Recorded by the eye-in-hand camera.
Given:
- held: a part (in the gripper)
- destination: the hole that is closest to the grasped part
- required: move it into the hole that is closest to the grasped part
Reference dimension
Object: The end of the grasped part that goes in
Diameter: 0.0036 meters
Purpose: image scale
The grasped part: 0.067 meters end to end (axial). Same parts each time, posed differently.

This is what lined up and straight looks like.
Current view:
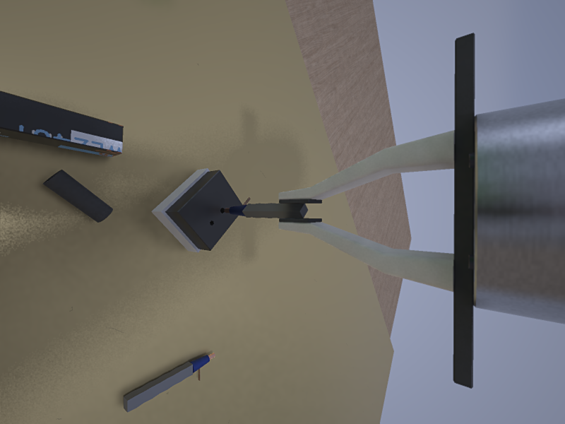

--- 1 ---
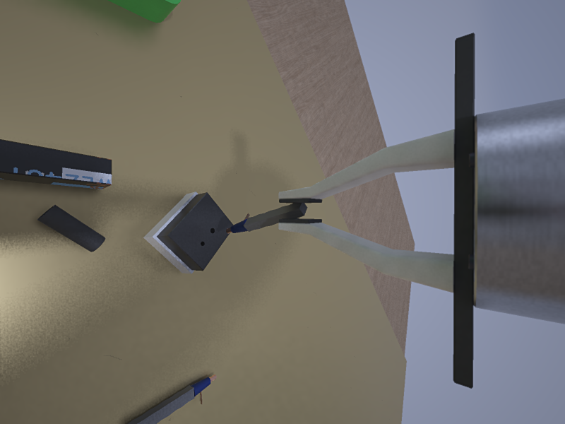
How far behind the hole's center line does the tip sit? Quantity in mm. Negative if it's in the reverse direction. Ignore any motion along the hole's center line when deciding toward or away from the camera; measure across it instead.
0.2
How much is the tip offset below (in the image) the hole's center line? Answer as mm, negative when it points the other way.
1.3
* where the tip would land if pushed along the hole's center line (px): x=213, y=232

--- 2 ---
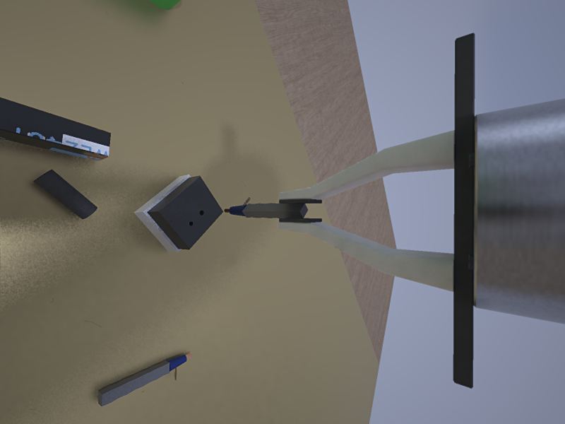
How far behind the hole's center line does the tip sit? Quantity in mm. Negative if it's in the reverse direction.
-1.0
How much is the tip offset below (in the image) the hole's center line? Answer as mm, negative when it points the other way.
-0.6
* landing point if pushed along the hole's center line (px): x=200, y=212

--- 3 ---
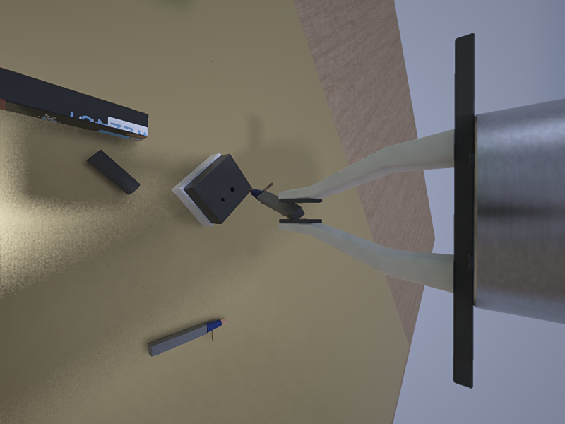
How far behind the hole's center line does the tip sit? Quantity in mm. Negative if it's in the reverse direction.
0.2
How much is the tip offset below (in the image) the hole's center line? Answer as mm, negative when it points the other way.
2.1
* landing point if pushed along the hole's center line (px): x=232, y=192

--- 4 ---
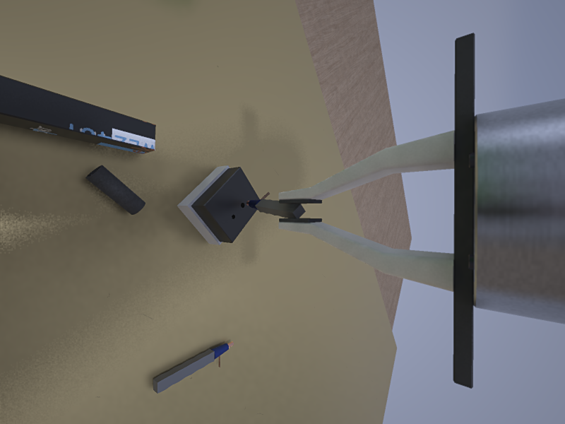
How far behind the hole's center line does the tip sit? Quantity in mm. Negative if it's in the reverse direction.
2.8
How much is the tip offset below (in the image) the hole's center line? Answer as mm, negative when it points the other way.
-1.6
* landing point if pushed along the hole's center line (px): x=245, y=203

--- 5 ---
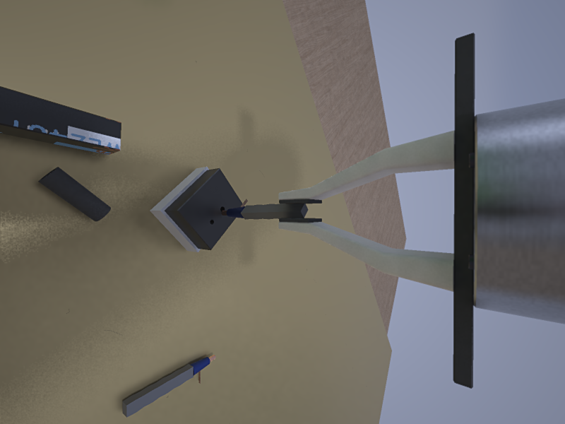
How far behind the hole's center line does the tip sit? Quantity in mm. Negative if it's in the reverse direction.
-1.0
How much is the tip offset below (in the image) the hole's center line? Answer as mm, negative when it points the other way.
2.8
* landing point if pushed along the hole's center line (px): x=221, y=213
